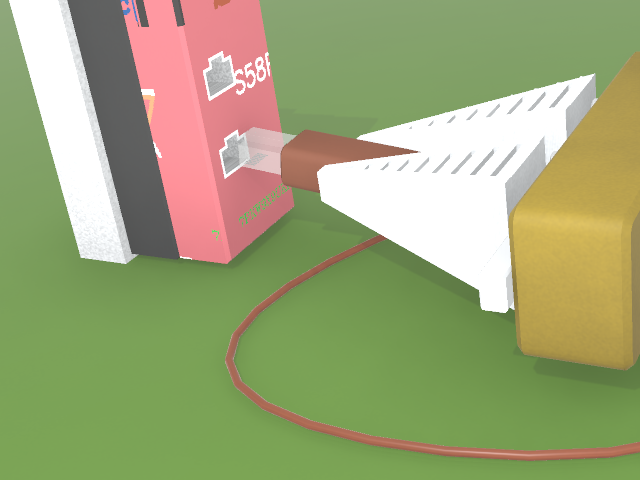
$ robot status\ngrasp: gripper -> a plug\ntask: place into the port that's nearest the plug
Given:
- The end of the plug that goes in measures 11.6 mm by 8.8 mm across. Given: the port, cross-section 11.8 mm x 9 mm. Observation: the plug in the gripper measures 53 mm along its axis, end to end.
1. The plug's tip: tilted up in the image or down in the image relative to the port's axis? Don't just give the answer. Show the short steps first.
Tip at (248, 147)
20 mm back along its center line: (309, 160)
If it were straight, that would be at (308, 151)
The difference has a component of 8.8 px down in the image
At about 3.58 px/mm, that's 8.8 / 3.58 = 2.5 mm
Its back end leans asin(2.5 / 20) = 7° that way, so its tip points up in the image
=> Up

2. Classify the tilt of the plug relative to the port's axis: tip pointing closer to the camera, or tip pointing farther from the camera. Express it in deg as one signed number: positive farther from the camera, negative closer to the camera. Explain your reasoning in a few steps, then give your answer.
Tip at (248, 147)
20 mm back along its center line: (309, 160)
If it were straight, that would be at (308, 151)
The difference has a component of 2.5 px farther from the camera
At about 1.79 px/mm, that's 2.5 / 1.79 = 1.4 mm
Its back end leans asin(1.4 / 20) = 4° that way, so its tip points closer to the camera
=> -4

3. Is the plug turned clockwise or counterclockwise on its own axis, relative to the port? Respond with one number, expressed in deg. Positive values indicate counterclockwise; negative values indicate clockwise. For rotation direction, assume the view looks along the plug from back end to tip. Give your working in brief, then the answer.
Across its tip, its midline runs from (247, 133) to (249, 161)
Matched to the port, that would run from (247, 133) to (249, 161)
So it's rolled about 0°
=> 0

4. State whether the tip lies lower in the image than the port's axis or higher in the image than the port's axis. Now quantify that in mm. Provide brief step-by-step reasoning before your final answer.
Tip at (248, 147), port at (234, 155)
Gap along the axis ≈ 0.6 mm
Pushed straight in, it lands at (246, 147)
Its miss has a component of 8.7 px up in the image
Scale that way ≈ 3.5 px/mm
Offset = 8.7 / 3.5 = 2.5 mm
=> Higher, 2.5 mm

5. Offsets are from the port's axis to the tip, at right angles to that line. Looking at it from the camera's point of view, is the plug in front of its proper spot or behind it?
behind

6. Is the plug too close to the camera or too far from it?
Too far
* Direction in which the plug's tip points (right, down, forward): [-0.89, -0.21, 0.41]
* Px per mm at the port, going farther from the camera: 2.0
